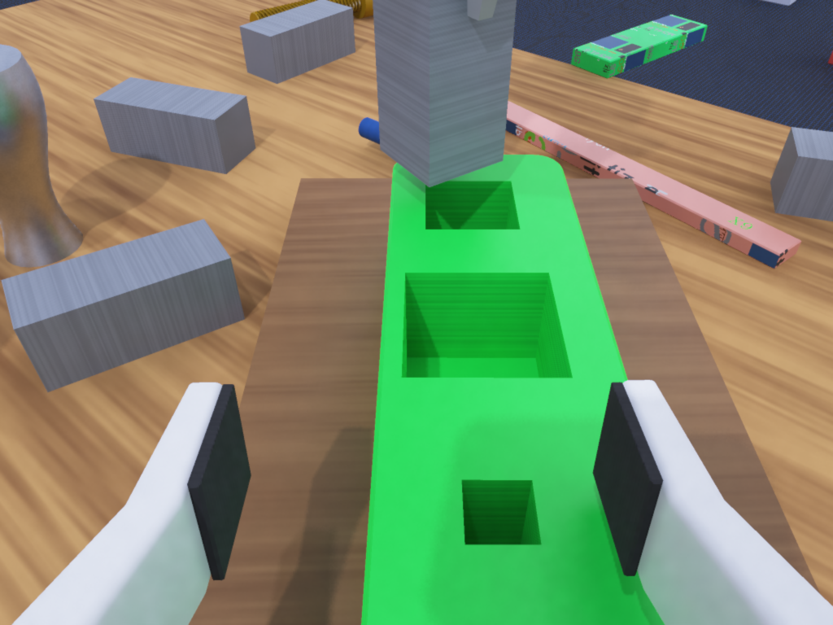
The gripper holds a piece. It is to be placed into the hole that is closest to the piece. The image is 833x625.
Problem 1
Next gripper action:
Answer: Roll the piece 34.0 degrees clockwise, as seen from its top. Shift the piece 10 mm right and 11 mm to the near side. Then slide it straight in.

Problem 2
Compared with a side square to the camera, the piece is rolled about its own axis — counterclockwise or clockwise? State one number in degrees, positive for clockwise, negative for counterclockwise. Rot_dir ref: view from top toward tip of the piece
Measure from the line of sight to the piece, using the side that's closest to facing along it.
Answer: -35.5

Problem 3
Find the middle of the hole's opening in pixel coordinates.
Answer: [470, 204]

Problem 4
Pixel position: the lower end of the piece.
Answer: [440, 155]

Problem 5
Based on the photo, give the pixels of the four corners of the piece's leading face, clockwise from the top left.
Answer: [380, 149], [450, 127], [503, 160], [429, 187]

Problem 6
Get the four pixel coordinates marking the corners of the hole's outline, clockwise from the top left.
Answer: [425, 180], [511, 181], [520, 229], [425, 229]

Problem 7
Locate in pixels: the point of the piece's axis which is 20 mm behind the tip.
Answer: [441, 94]

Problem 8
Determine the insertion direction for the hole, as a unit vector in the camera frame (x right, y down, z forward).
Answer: [0.00, 0.75, 0.66]

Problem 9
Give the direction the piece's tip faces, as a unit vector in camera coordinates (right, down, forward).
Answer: [0.01, 0.75, 0.66]

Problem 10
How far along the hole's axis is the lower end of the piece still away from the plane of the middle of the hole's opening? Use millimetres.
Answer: 11 mm

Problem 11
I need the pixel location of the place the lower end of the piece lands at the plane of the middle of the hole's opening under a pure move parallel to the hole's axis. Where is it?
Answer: [440, 185]

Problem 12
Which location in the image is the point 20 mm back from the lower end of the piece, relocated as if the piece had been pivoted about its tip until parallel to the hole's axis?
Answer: [442, 93]
